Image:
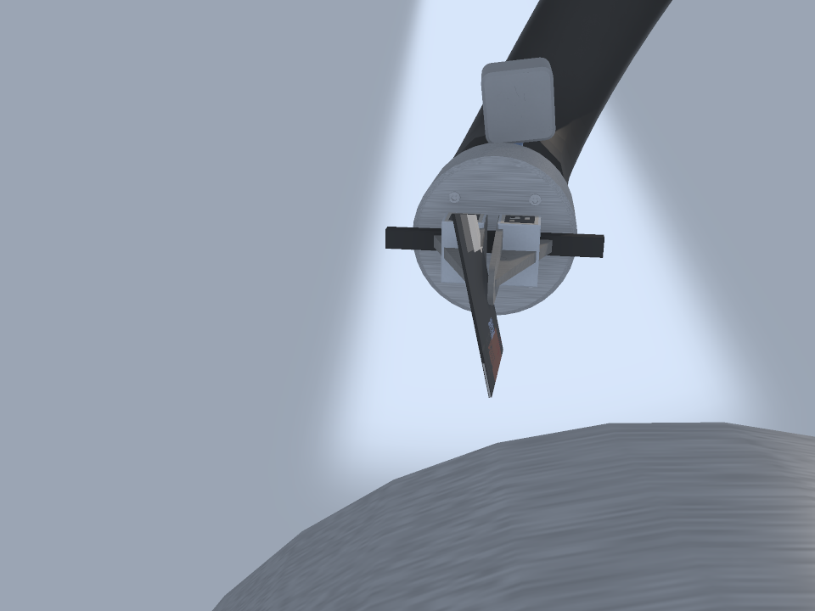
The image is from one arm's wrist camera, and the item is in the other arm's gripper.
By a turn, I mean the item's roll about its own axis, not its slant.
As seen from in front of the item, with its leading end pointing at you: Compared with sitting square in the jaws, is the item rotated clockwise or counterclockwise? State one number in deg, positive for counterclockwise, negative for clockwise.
14
